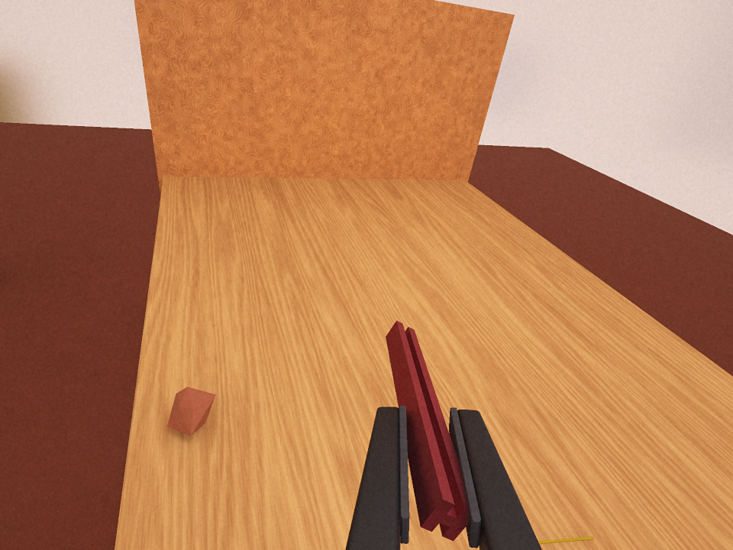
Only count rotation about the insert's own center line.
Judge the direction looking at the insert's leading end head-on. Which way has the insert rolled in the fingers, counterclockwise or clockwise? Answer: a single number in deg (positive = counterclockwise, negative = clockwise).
31

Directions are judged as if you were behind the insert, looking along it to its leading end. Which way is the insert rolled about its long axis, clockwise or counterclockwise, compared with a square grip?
clockwise

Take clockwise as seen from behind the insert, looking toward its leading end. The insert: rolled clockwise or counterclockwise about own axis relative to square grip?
clockwise
